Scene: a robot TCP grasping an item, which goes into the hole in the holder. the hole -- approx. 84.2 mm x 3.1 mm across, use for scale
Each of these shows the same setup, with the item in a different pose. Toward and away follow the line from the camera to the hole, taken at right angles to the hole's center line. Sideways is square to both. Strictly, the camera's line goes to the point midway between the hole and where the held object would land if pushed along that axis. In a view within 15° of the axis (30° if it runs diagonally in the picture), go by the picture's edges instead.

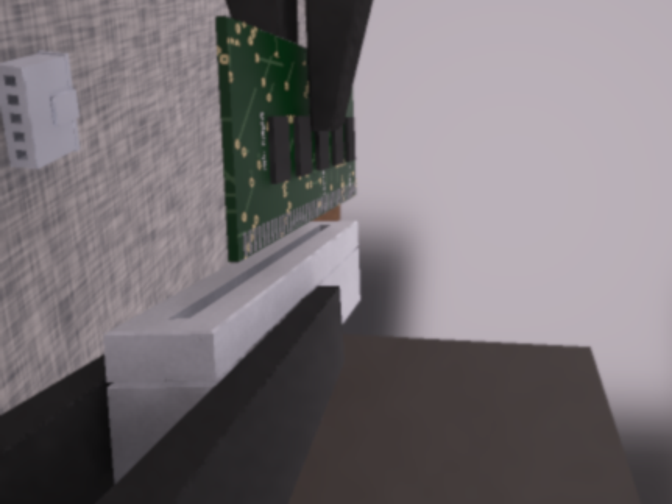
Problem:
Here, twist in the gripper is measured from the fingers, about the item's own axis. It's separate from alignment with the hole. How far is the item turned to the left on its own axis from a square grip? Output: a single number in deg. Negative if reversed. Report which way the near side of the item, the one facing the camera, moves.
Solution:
0
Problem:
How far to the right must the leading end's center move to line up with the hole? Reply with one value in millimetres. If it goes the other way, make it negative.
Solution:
-7.6
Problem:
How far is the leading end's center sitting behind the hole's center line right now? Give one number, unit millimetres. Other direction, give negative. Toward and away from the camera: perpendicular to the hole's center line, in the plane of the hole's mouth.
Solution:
-2.8
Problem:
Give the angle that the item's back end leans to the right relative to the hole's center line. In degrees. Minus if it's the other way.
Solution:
0
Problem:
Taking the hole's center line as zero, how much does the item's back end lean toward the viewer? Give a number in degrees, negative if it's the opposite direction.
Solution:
0

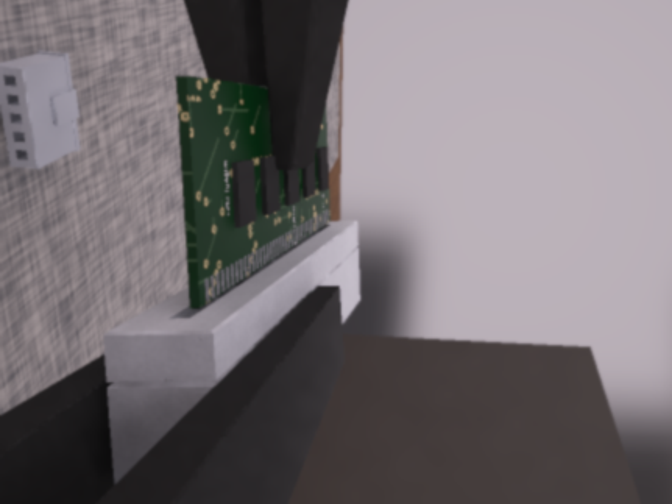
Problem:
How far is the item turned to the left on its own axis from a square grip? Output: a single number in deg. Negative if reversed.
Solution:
-17
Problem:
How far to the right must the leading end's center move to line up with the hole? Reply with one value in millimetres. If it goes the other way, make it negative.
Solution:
-1.2
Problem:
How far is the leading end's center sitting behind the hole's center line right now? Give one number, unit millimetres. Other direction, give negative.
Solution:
3.3
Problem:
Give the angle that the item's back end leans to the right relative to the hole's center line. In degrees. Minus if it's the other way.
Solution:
0
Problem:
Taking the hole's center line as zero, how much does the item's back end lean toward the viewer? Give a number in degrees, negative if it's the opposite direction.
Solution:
0

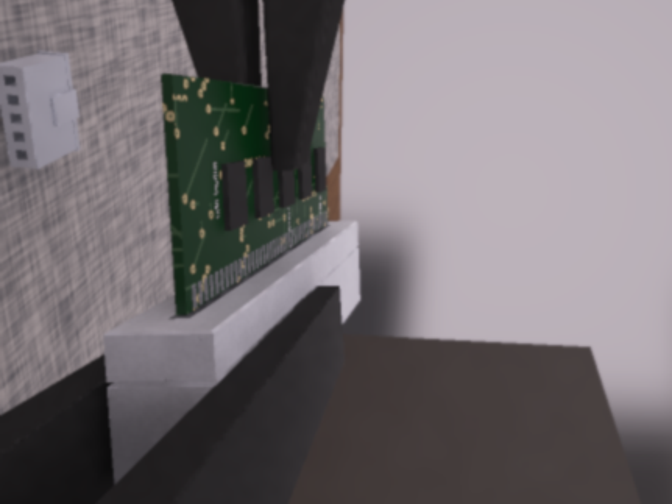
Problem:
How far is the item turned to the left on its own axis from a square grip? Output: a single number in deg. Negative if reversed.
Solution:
0
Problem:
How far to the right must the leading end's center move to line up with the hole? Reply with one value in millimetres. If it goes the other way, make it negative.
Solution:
0.0
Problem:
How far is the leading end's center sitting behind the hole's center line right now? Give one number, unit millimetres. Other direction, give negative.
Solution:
0.0
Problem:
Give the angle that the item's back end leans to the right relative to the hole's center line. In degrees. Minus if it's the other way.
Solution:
0
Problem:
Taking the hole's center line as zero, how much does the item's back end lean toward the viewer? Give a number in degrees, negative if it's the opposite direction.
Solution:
0

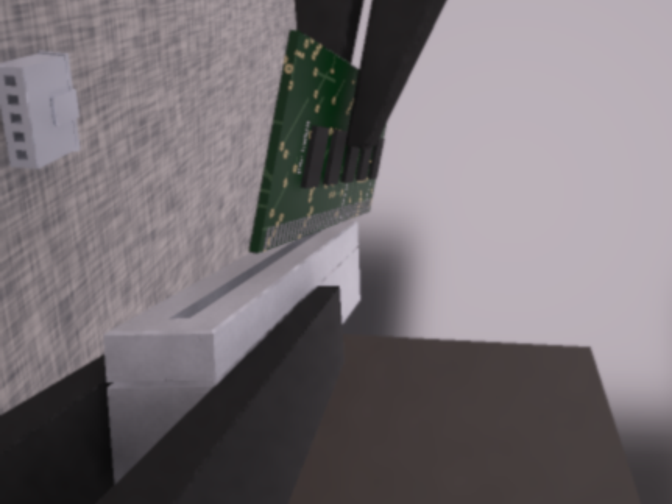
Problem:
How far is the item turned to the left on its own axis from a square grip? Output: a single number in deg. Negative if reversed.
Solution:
0
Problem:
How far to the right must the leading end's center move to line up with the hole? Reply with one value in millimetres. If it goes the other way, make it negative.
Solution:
-10.8
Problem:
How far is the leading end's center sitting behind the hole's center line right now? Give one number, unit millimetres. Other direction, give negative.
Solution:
3.1
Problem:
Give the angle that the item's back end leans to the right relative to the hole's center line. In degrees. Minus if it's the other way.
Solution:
12

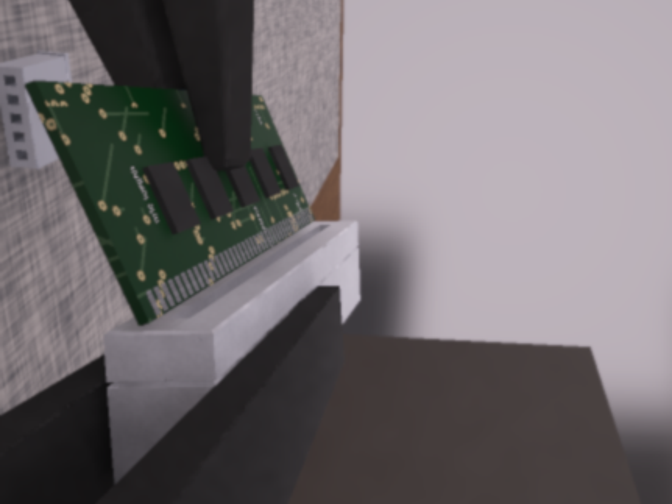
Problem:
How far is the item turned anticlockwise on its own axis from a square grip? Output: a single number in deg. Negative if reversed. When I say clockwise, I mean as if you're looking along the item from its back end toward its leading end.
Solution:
9
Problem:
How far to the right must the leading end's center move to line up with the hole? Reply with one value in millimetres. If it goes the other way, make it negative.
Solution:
3.8
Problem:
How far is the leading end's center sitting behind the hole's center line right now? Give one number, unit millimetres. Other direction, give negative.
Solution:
-5.6
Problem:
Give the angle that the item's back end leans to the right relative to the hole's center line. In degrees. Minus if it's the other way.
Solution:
-20

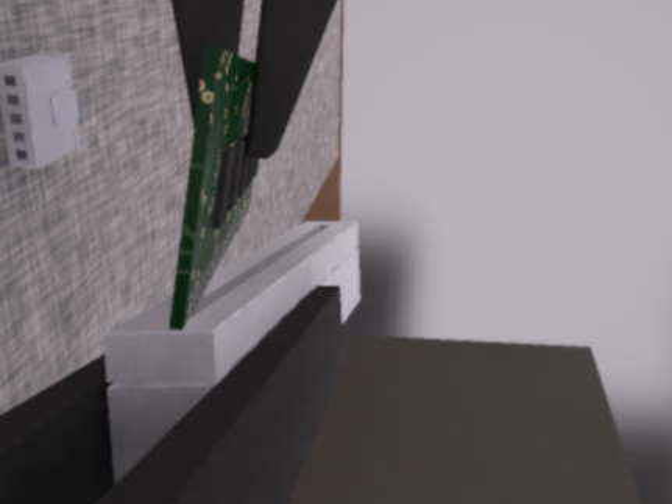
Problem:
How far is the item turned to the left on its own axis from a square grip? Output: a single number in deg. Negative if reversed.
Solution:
7
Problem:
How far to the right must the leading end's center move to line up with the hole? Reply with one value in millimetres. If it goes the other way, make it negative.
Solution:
9.6
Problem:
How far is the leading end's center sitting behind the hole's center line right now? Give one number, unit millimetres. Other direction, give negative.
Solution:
-13.8
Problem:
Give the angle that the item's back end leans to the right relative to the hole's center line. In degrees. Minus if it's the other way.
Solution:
10

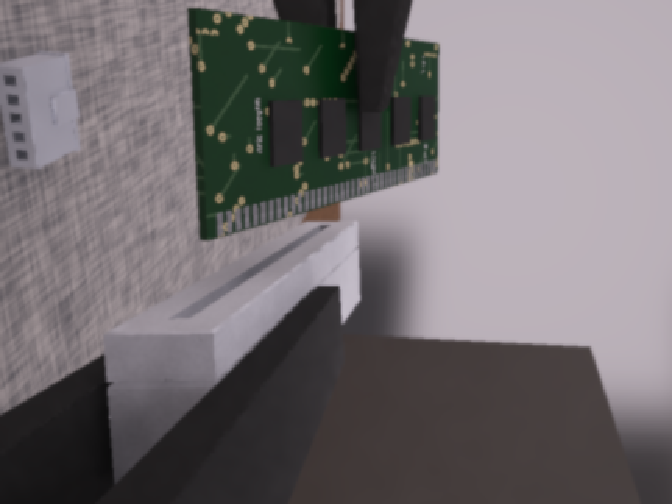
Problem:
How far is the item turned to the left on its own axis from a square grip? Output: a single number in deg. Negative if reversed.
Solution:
21
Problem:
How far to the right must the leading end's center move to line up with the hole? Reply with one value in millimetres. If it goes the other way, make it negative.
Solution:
-16.0
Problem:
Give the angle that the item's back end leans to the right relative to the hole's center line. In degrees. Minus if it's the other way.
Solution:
1
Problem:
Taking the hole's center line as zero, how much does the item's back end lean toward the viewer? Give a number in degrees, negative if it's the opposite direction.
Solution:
4

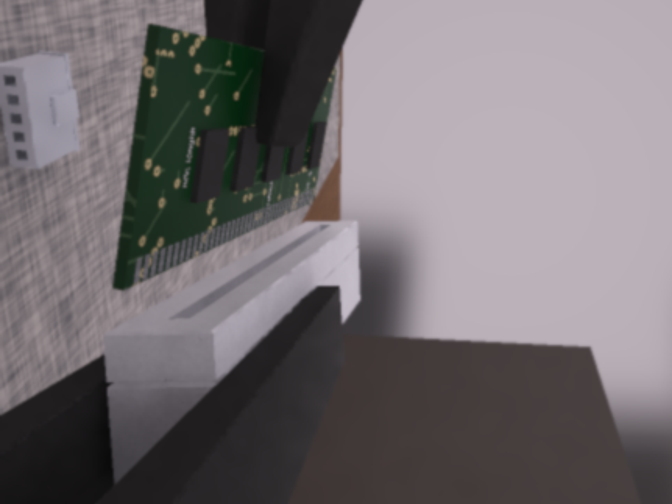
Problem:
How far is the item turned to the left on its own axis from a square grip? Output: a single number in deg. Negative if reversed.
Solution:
-26
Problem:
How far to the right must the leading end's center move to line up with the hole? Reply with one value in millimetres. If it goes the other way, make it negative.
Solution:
5.3
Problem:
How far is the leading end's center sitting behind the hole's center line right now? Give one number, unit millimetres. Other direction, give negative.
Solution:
-7.3
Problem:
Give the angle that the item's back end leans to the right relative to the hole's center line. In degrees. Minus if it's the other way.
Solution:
11
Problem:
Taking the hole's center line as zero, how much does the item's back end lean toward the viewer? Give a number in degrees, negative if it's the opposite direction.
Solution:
5
